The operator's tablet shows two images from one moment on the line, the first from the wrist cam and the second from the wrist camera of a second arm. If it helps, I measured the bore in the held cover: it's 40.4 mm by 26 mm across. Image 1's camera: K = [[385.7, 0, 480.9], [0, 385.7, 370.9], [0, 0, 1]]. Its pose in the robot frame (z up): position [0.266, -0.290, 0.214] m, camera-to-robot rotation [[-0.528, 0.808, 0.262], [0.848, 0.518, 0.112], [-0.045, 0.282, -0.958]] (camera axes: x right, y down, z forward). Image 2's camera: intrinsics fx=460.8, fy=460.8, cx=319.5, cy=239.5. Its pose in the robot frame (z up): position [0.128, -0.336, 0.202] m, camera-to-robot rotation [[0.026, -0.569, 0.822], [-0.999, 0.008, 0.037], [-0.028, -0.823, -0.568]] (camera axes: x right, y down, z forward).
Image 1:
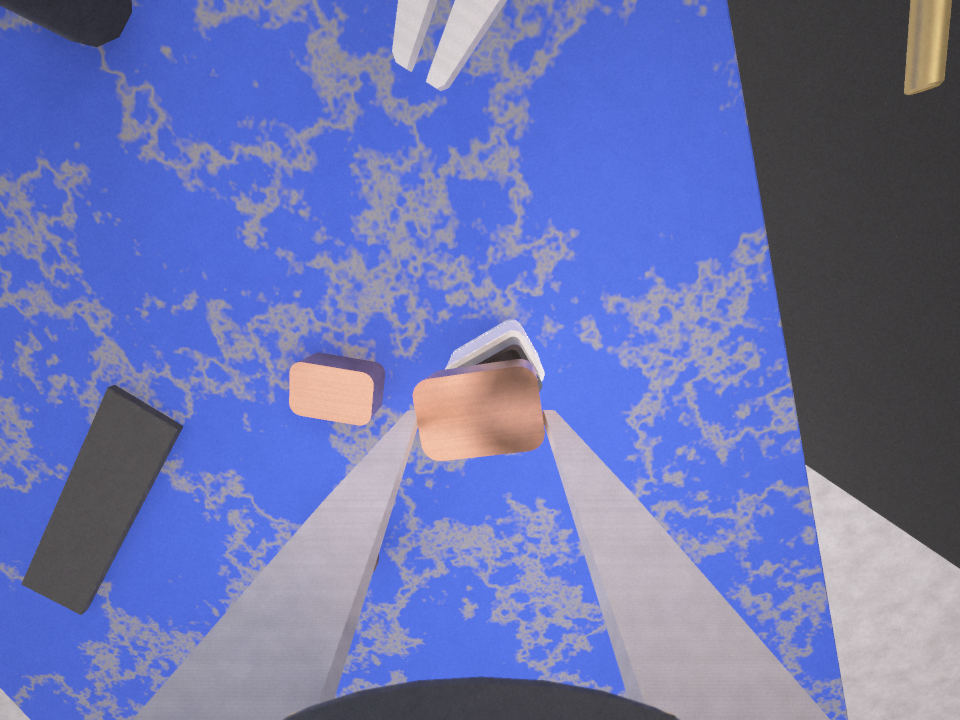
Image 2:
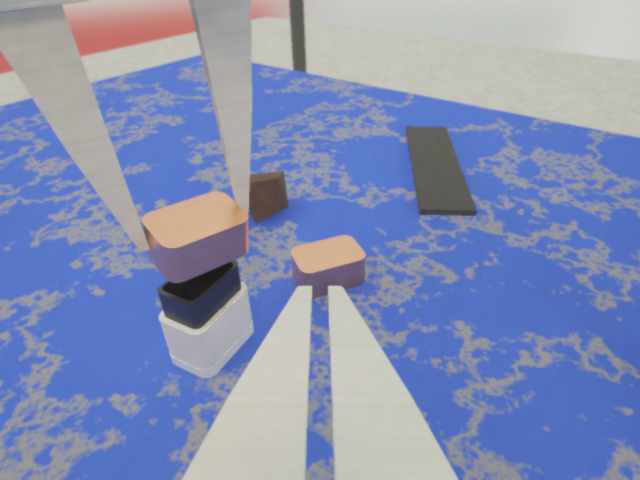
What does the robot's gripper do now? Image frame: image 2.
Swing the held cover's back end 6 degrees left and 7 degrees farther from the camera, pivoting on its leading end. Twist it 21 degrees counterclockwise, as seen from its back end. Shift the held cover 3 mm left and 3 mm closer to the camera. Then push it straight on.
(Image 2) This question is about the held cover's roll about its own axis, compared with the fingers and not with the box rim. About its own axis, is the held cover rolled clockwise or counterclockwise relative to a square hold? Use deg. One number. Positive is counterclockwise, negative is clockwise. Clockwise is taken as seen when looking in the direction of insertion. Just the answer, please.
9
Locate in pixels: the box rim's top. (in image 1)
[492, 386]
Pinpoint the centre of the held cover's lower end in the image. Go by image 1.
[484, 401]
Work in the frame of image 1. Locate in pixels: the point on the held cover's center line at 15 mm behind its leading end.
[480, 410]
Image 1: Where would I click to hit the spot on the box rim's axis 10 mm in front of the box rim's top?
[492, 394]
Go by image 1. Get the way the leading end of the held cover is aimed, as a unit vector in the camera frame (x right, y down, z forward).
[0.12, -0.15, 0.98]
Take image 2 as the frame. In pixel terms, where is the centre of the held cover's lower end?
[199, 251]
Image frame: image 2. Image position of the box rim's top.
[198, 275]
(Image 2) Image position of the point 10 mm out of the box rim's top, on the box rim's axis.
[195, 260]
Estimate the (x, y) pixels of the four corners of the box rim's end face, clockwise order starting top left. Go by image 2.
[153, 290], [205, 250], [240, 262], [191, 306]
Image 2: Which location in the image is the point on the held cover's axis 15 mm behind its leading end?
[197, 228]
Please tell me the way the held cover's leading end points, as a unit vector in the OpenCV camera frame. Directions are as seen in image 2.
[-0.10, 0.77, 0.63]
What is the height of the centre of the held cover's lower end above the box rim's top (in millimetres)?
13
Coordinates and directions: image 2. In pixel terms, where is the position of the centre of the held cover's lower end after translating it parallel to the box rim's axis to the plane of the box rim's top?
[203, 271]
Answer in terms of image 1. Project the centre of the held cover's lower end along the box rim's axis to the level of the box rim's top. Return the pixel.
[485, 390]
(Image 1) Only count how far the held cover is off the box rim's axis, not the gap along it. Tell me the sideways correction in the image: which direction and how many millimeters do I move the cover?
Right, 3 mm
